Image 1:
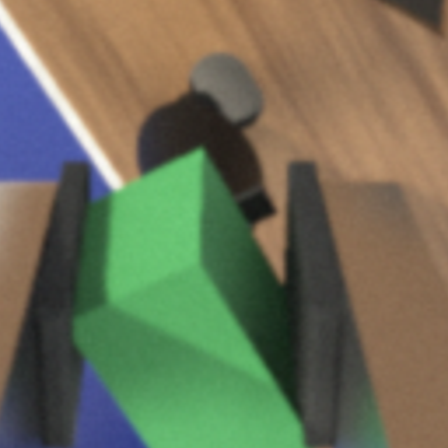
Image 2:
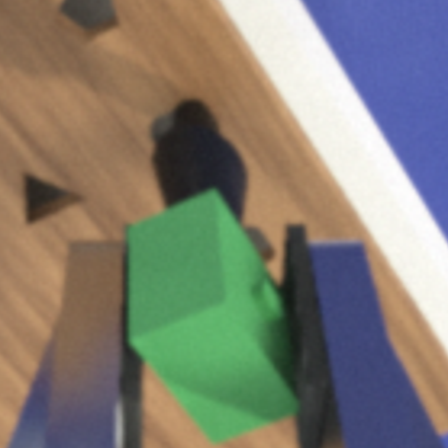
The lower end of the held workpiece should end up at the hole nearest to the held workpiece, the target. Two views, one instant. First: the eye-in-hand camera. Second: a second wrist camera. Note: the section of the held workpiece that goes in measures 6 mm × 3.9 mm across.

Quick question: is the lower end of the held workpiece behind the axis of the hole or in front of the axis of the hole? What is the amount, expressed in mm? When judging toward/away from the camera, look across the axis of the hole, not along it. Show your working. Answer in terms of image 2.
Image 2: tip at (195, 120), hole at (177, 137)
Image 1: tip at (202, 122), hole at (226, 92)
Let g be the gap along the axis, d the offset away from image 2's camera, and s the offset to the right in image 2
s ≈ 2.0 mm
In image 2 it looks -1.7 mm out along the axis: 0.61 g + 0.79 d - 0.01 s = -1.7
In image 1 it looks 2.2 mm out along the axis: 0.38 g - 0.92 d + 0.01 s = 2.2
Solving: g = 0.2 mm, d = -2.3 mm
So: in front, 2.3 mm

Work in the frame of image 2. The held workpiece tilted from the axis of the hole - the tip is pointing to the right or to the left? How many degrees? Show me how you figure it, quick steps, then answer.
Tip at (195, 120)
30 mm back along its center line: (215, 332)
If it were straight, that would be at (209, 337)
The difference has a component of 5.6 px to the right
At about 12.19 px/mm, that's 5.6 / 12.19 = 0.5 mm
Its rear end leans asin(0.5 / 30) = 1° that way, so its tip points to the left
So: left, 1°

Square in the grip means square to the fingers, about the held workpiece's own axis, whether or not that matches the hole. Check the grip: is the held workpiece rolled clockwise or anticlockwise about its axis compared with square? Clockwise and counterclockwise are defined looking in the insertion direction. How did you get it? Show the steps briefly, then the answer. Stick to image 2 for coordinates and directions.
Across its tip, its midline runs from (178, 127) to (213, 112)
Square in the fingers, that would run from (176, 120) to (215, 119)
So it's rolled about 29° anticlockwise
So: anticlockwise

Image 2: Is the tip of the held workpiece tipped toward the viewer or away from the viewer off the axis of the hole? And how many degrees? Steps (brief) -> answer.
Tip at (195, 120)
30 mm back along its center line: (215, 332)
If it were straight, that would be at (209, 337)
The difference has a component of 4.6 px toward the viewer
At about 8.41 px/mm, that's 4.6 / 8.41 = 0.5 mm
Its rear end leans asin(0.5 / 30) = 1° that way, so its tip points away from the viewer
So: away, 1°
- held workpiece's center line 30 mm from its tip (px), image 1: (195, 340)
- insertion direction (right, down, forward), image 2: [-0.01, -0.59, 0.81]
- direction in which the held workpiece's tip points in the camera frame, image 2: [-0.02, -0.57, 0.82]
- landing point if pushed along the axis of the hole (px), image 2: (195, 118)
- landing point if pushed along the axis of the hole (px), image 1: (202, 121)

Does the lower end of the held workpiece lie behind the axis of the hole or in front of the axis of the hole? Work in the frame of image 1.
behind

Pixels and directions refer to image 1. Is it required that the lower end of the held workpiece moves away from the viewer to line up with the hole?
no
